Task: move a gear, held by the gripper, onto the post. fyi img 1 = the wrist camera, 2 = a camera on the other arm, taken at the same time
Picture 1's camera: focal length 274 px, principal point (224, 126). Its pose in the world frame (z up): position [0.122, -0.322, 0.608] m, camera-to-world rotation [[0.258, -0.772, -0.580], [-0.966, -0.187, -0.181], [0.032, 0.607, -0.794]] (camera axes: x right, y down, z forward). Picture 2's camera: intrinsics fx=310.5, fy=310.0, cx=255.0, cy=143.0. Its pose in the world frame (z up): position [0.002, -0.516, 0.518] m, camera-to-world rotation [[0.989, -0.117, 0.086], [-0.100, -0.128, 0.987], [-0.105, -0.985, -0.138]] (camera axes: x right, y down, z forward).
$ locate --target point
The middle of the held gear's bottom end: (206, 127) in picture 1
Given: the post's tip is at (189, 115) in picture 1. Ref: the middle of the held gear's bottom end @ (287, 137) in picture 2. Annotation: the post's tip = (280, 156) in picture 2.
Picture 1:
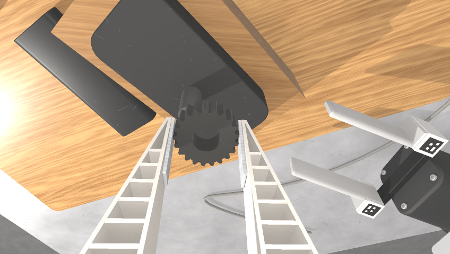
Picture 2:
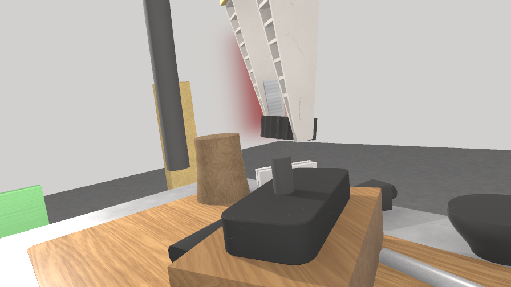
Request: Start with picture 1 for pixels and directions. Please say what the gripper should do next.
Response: Tilt the gear's tail end 9° to the far side, pivoting on its leading end. Shift the gear 9.8 mm left and 2.4 mm to the far side. Then slide it straight on.
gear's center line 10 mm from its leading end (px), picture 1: (206, 137)
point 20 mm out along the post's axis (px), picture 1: (186, 138)
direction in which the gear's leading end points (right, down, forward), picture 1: [-0.05, -0.47, 0.88]
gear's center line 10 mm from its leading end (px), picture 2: (288, 120)
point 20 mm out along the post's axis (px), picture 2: (277, 124)
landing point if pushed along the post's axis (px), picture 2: (289, 158)
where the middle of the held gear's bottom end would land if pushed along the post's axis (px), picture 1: (207, 113)
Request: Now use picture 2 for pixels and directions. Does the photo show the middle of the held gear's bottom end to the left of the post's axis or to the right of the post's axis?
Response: right
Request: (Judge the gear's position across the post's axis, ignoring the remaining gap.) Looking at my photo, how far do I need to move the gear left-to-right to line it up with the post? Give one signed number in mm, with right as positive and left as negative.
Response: -5.3 mm
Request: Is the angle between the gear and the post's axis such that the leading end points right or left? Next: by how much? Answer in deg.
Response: 9° left
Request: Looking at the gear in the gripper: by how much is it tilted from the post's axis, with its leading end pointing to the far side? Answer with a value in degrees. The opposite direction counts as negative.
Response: -3
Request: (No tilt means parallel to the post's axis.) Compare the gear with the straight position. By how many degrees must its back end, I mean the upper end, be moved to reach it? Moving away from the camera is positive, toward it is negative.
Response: -3°
